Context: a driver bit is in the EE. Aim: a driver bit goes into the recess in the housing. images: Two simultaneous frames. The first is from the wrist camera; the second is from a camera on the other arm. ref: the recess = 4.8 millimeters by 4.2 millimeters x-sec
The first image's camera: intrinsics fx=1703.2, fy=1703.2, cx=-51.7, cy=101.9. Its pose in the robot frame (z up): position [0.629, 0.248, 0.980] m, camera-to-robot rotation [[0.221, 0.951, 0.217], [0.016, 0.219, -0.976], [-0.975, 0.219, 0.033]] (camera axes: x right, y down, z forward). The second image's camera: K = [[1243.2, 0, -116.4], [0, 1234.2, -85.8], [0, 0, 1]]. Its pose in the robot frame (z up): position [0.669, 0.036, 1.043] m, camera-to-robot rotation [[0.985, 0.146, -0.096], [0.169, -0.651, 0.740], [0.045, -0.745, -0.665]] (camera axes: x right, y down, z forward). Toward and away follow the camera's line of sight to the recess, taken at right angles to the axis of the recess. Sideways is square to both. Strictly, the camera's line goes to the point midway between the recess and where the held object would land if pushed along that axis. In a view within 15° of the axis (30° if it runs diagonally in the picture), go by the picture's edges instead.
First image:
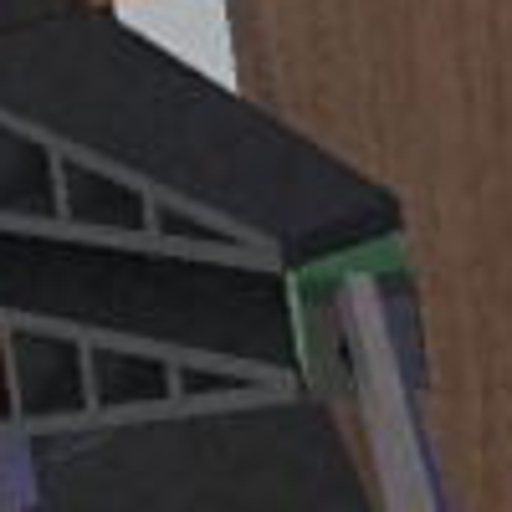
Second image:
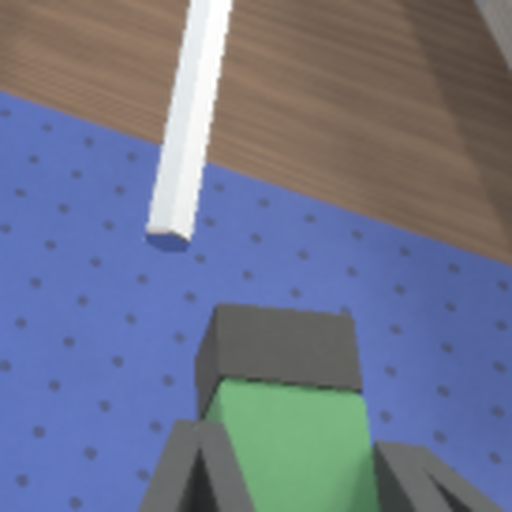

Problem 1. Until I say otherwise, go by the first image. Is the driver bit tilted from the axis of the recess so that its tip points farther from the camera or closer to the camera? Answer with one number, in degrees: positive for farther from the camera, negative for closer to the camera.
-10

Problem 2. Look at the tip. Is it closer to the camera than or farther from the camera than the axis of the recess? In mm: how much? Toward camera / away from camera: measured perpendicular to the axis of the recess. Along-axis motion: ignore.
8.0 mm closer
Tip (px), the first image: (358,290)
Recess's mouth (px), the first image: (364,347)
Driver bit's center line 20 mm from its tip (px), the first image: (390,407)
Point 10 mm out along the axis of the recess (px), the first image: (378,384)
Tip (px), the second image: (166,242)
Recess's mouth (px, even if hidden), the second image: (269,334)
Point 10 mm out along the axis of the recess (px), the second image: (260,223)
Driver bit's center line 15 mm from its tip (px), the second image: (192,99)
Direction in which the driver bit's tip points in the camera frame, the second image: [-0.30, 0.73, -0.62]
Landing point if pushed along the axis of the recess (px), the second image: (169,322)
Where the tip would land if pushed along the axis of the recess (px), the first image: (350,267)
